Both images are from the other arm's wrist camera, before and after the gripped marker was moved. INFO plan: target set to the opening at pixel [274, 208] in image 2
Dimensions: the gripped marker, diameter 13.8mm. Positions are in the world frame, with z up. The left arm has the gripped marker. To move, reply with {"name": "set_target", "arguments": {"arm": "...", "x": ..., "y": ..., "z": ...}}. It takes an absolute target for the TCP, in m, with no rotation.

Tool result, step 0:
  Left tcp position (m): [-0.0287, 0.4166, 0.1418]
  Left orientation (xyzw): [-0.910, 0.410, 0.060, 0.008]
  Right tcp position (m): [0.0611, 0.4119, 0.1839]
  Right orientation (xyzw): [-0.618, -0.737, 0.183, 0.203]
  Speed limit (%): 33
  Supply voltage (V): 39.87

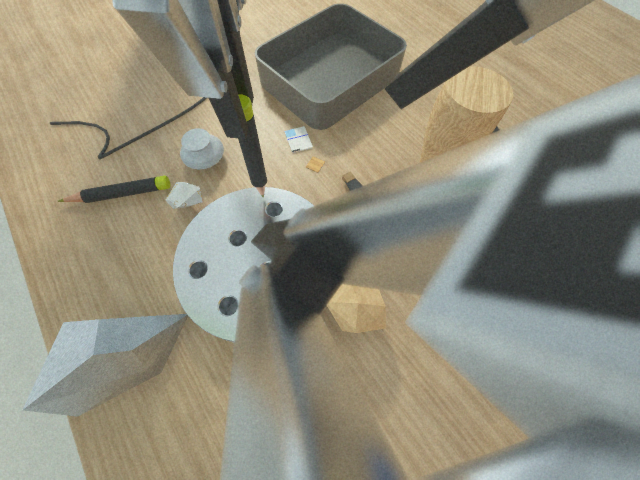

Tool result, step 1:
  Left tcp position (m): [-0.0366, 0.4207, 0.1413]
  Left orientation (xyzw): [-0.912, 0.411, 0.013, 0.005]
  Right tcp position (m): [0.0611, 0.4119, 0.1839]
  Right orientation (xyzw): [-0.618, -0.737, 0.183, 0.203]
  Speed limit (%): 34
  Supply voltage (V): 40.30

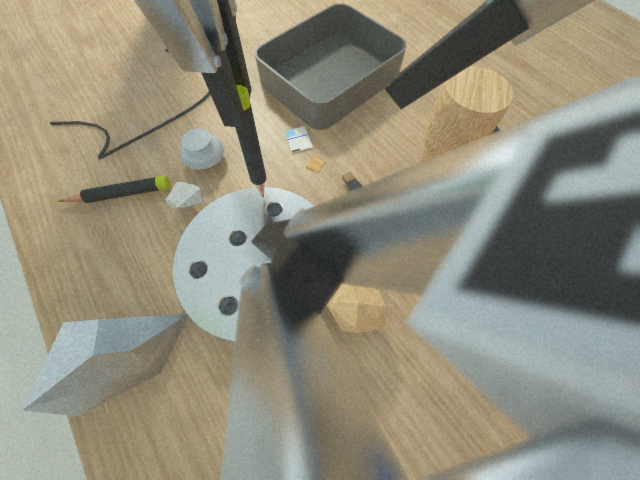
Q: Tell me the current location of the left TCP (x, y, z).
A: [-0.0366, 0.4207, 0.1413]
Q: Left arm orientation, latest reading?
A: [-0.912, 0.411, 0.013, 0.005]
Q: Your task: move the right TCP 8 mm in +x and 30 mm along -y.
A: {"name": "set_target", "arguments": {"arm": "right", "x": 0.0691, "y": 0.3819, "z": 0.1839}}
